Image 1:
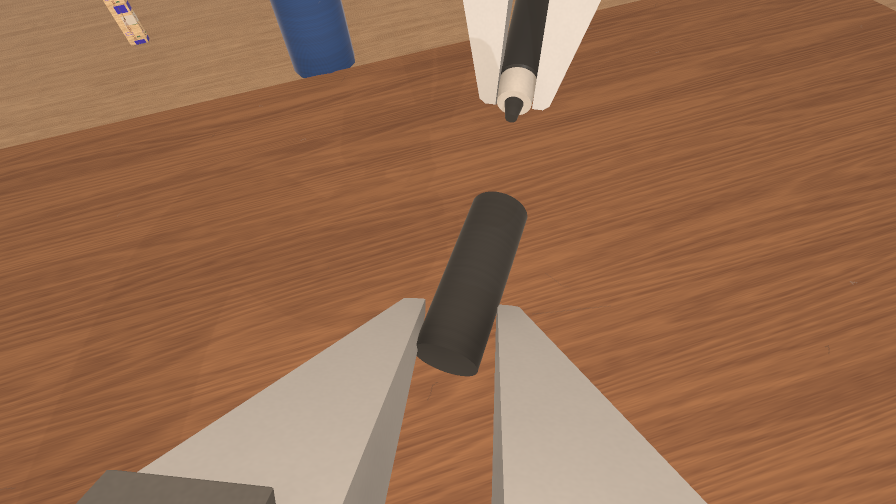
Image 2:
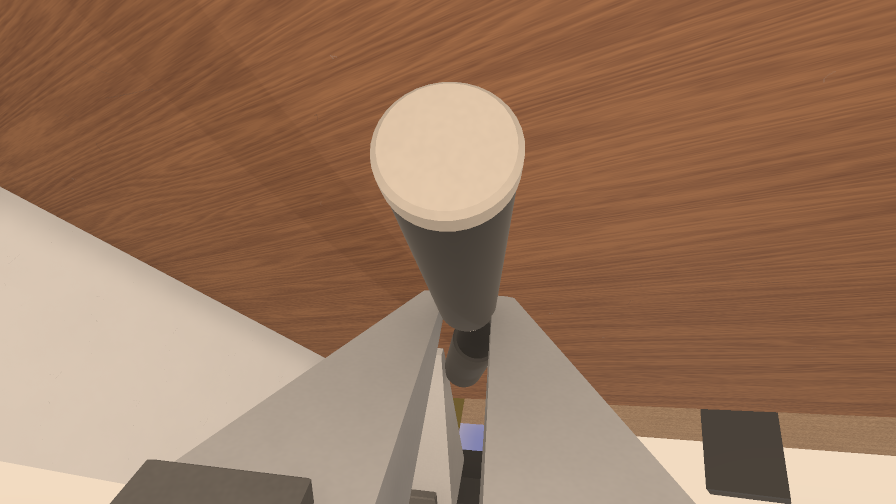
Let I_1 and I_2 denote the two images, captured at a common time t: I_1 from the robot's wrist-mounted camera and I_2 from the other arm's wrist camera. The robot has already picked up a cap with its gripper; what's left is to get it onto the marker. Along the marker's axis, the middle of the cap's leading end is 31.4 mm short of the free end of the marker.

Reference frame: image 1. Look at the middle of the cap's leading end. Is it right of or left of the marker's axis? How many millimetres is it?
1.9 mm right
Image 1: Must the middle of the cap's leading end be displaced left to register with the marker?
yes
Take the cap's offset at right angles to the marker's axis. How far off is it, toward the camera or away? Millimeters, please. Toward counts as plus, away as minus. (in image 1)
+2.0 mm
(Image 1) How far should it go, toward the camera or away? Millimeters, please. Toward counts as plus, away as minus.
-2.0 mm
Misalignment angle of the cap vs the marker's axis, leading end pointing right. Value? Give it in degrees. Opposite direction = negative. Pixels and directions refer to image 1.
7.2
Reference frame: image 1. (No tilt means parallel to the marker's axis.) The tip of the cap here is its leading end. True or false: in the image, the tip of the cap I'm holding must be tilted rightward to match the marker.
False
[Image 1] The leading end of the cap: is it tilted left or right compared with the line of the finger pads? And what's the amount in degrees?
13.6 degrees right
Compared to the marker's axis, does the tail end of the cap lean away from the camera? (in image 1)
no
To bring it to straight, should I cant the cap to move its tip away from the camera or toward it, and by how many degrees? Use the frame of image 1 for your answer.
Tip toward the camera, 8.7°
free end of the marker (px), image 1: [511, 118]
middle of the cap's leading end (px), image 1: [499, 210]
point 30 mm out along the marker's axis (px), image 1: [492, 208]
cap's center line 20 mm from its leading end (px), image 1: [476, 273]
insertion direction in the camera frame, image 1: [0.21, -0.89, 0.39]
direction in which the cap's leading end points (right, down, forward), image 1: [0.33, -0.79, 0.51]
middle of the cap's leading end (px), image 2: [476, 338]
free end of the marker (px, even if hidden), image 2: [468, 313]
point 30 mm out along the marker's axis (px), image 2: [470, 330]
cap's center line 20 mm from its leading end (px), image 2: [469, 353]
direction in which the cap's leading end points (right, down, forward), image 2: [0.07, -0.43, -0.90]
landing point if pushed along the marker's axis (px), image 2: [476, 322]
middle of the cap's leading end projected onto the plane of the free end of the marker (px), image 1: [518, 115]
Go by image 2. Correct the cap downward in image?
No
